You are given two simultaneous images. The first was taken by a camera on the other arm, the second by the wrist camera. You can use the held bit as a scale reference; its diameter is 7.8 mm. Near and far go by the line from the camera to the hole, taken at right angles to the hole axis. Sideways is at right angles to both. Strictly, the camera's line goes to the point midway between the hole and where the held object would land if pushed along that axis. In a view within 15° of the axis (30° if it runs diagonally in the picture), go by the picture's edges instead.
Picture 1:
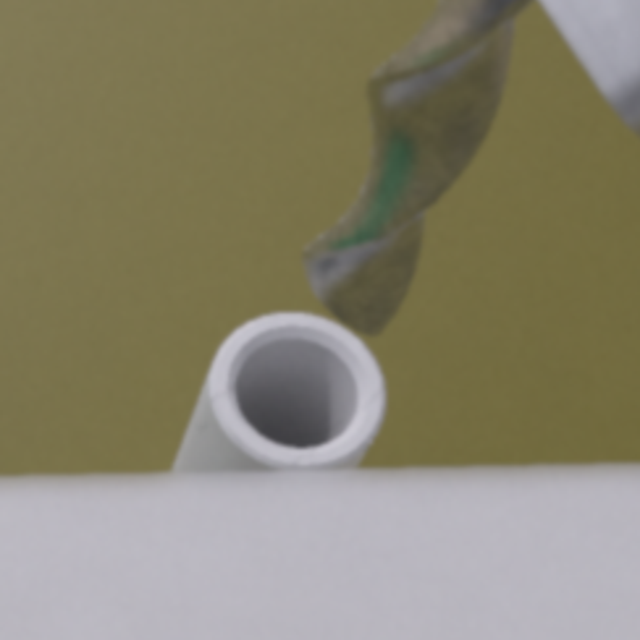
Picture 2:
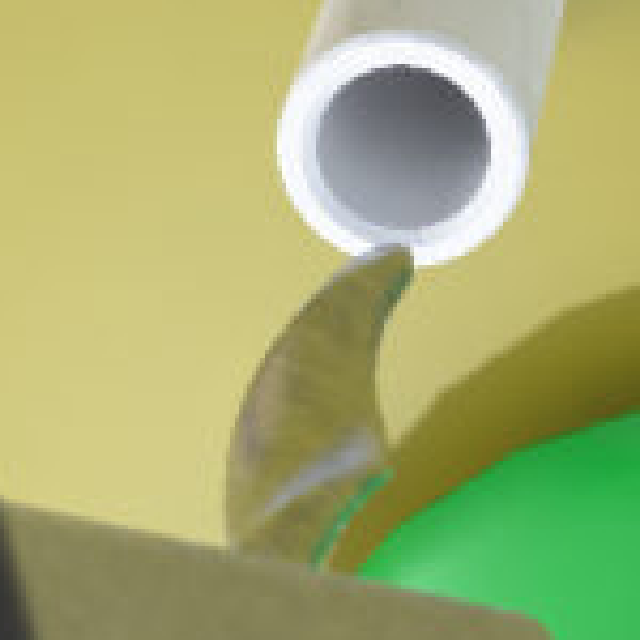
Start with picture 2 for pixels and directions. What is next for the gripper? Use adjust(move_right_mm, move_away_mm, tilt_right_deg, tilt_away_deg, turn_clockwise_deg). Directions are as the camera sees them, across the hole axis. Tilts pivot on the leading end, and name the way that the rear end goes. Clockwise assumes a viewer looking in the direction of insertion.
adjust(0.1, 0.0, 0, -1, 0)
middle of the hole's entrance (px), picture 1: (298, 388)
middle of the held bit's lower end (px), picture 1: (344, 294)
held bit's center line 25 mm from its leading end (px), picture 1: (438, 82)
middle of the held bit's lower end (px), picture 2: (357, 296)
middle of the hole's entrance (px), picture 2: (400, 155)
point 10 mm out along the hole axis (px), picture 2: (373, 249)
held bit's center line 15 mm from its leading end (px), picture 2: (306, 472)
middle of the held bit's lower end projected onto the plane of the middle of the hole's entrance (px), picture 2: (399, 155)
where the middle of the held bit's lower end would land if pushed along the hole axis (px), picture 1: (299, 388)
